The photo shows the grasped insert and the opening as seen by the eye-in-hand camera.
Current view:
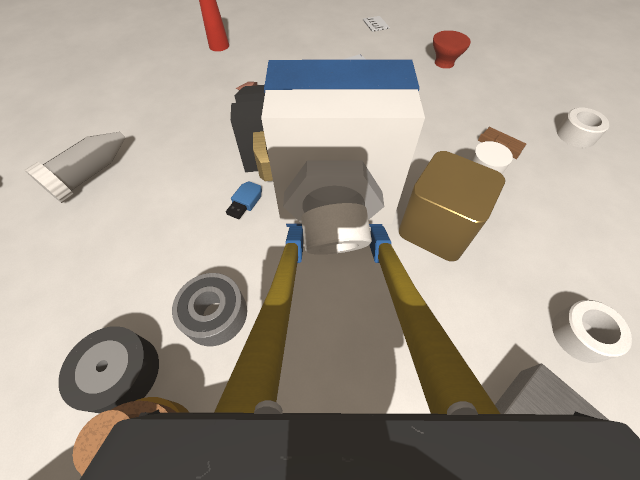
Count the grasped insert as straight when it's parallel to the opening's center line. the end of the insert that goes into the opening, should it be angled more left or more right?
right
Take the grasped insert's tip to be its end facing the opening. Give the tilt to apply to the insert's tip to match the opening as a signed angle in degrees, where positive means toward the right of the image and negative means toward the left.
+6°
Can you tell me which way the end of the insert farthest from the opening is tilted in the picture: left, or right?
Right
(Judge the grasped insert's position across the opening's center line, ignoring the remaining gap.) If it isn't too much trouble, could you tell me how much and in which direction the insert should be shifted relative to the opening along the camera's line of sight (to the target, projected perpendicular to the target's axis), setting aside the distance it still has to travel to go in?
7 mm away from the camera
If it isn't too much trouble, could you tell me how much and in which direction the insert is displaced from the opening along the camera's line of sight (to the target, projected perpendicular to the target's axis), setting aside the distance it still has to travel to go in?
7 mm toward the camera
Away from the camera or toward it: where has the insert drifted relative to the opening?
Toward it
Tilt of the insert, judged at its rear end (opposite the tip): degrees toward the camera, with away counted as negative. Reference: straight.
-20°
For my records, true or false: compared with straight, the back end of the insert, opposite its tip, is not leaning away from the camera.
False
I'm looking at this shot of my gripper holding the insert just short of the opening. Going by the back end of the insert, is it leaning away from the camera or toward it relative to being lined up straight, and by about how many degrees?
Away from the camera, 20°
